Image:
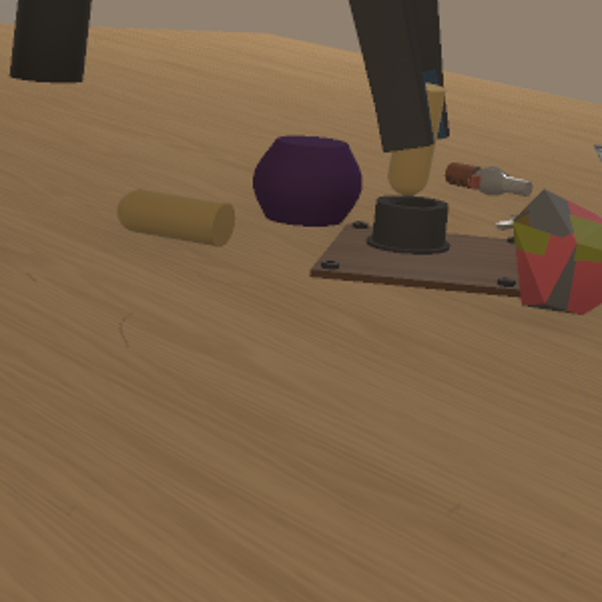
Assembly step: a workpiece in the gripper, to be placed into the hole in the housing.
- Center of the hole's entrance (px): (412, 202)
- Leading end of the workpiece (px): (404, 194)
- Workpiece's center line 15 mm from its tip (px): (412, 154)
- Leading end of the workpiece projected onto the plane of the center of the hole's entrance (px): (404, 196)
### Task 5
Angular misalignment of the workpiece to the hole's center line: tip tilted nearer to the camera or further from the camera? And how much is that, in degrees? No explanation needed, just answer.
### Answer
Further, 4°
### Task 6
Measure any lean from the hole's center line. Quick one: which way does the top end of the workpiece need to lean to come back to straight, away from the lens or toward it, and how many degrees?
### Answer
Away from the lens, 4°
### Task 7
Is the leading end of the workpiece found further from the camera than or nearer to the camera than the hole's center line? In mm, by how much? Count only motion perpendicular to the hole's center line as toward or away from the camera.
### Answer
Can't tell exactly from this view: somewhere between 1 mm nearer and 17 mm further. I'd look again from closer, or from another side.
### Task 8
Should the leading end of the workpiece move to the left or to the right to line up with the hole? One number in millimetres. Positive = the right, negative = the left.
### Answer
3
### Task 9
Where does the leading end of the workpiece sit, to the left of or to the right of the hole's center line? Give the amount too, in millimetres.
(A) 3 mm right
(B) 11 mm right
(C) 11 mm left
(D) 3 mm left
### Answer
D
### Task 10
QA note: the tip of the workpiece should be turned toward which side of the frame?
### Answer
Right
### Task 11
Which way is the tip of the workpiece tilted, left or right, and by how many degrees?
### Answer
Left, 5 degrees
